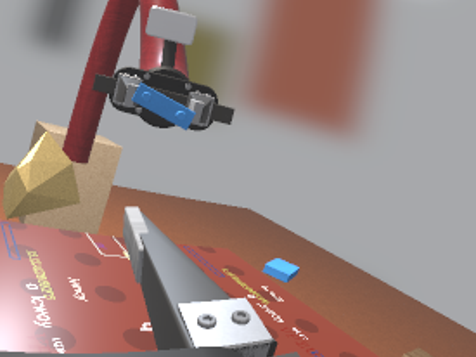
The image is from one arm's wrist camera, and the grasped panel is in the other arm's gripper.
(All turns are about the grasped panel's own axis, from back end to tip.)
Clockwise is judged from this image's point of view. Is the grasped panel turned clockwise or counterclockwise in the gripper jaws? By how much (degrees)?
Clockwise, 14.4°
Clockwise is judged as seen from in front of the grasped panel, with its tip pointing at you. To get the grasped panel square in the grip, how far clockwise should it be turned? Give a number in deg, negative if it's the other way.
-14.4
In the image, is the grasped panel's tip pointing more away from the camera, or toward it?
Toward
